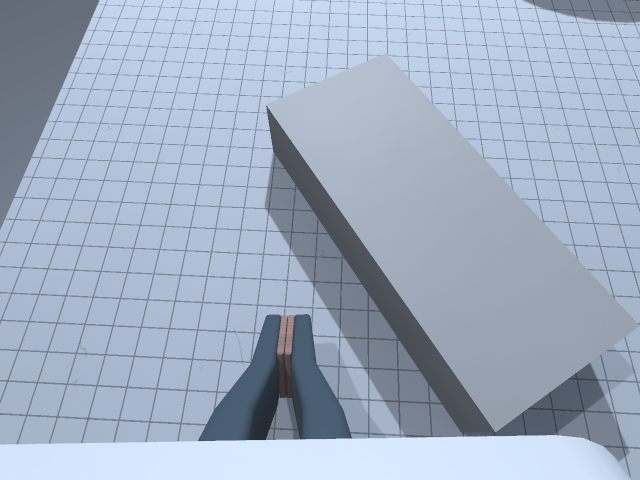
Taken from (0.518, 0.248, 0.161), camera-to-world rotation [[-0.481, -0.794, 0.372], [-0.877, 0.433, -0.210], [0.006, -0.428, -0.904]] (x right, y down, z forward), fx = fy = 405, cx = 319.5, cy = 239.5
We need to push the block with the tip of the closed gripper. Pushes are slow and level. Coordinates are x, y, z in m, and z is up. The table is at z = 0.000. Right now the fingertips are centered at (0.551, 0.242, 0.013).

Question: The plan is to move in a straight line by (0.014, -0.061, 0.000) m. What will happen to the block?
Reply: It slides along with almost no turn.
